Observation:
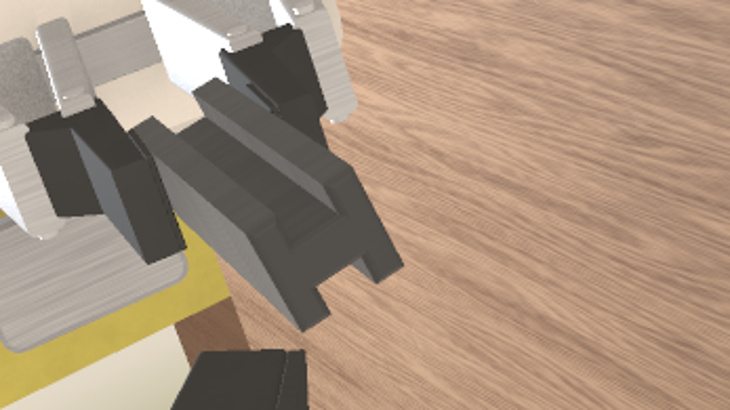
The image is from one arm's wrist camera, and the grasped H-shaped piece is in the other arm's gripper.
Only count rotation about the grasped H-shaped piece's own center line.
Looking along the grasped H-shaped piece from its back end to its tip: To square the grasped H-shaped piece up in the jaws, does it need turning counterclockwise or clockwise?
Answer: counterclockwise
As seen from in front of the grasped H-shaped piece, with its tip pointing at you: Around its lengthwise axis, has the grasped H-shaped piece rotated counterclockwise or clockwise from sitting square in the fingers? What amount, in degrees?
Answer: 9° counterclockwise
